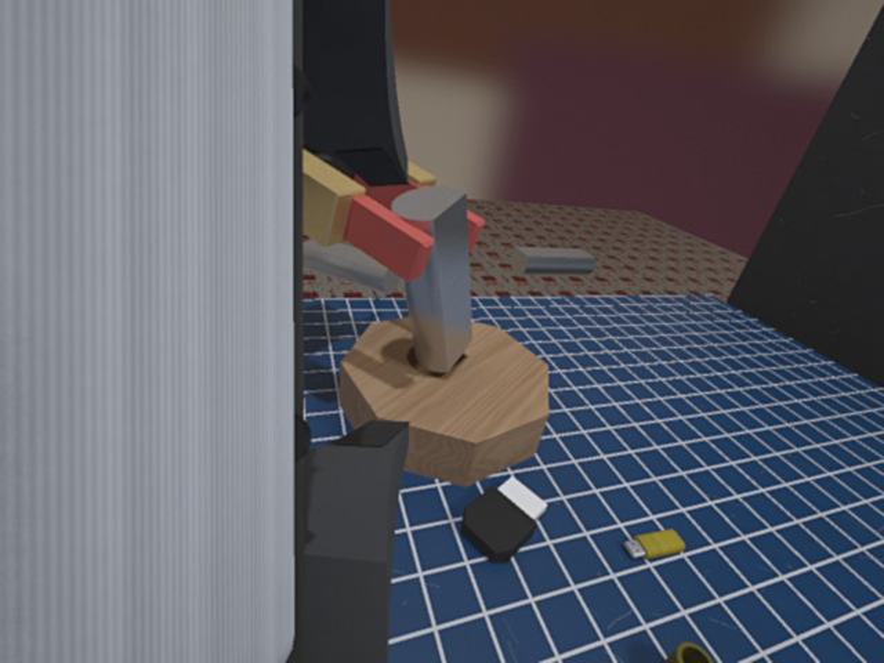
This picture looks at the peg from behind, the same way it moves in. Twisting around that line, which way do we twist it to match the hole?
Clockwise.
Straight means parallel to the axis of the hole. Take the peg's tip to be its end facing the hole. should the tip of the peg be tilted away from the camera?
no
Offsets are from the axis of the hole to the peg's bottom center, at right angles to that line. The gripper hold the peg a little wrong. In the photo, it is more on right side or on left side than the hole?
Right side
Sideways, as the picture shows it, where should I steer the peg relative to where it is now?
Further left
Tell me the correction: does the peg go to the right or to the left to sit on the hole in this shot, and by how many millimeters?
To the left, 3.7 millimeters
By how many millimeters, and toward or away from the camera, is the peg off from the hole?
4.7 mm toward the camera.
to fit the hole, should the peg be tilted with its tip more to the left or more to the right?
left
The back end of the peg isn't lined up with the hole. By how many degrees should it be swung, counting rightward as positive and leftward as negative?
+11°
